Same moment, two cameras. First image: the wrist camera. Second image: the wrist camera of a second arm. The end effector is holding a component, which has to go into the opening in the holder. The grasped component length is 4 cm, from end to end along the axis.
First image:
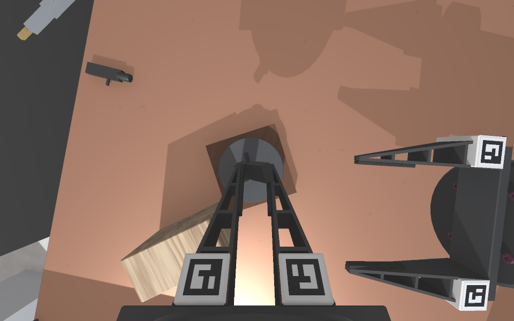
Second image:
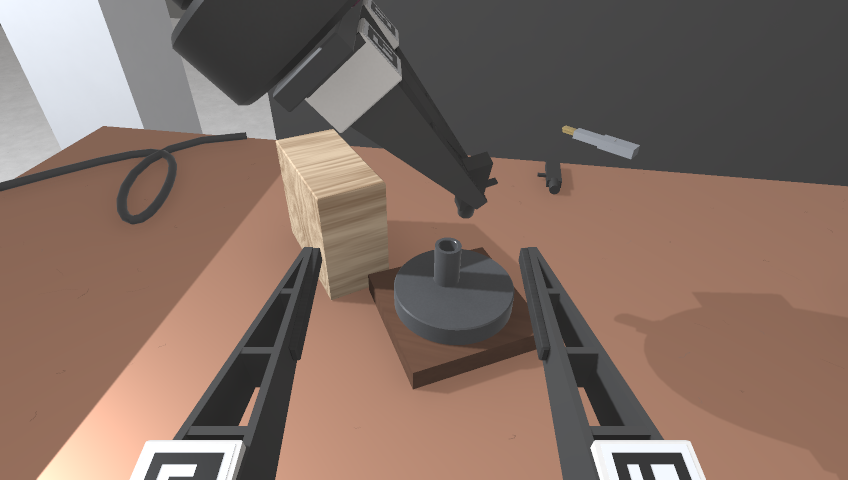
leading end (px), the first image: [237, 167]
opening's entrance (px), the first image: [245, 176]
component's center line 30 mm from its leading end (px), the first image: [258, 171]
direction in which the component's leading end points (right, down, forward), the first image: [-0.49, -0.04, 0.87]
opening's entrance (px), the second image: [448, 245]
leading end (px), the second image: [465, 211]
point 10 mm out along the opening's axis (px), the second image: [449, 227]
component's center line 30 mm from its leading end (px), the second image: [474, 175]
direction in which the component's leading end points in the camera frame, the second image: [-0.03, 0.41, 0.91]
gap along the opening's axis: 15 mm
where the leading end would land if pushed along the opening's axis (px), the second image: [463, 239]
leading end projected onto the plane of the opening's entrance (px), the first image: [239, 166]

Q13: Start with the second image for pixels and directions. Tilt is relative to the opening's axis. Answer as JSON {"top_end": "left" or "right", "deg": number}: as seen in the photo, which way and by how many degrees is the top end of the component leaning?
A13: {"top_end": "right", "deg": 4}

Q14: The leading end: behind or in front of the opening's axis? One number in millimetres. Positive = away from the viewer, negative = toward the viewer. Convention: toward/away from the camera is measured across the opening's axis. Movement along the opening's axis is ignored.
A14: 6

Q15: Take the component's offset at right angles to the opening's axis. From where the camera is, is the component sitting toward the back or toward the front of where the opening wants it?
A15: back

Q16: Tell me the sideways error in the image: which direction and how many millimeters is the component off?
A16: Right, 7 mm

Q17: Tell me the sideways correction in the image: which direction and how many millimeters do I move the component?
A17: Left, 7 mm

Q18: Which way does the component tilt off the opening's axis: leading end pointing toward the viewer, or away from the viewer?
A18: away
